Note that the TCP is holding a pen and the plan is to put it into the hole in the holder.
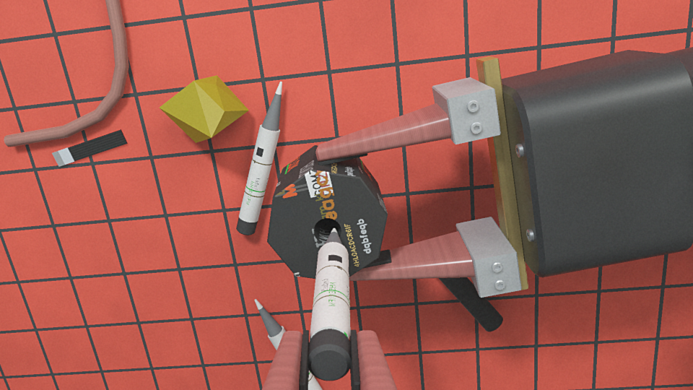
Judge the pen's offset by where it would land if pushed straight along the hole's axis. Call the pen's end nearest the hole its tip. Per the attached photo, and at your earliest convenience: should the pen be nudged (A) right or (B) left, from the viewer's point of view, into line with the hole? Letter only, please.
B
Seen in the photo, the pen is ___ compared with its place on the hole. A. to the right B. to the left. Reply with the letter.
A
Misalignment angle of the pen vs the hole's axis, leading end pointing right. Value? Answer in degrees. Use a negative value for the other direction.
1
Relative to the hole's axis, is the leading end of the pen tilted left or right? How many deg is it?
Right, 1°
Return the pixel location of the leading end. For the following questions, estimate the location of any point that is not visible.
(334, 229)
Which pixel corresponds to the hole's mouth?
(327, 231)
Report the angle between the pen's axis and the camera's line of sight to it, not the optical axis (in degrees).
22°
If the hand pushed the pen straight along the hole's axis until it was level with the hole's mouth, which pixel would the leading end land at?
(334, 229)
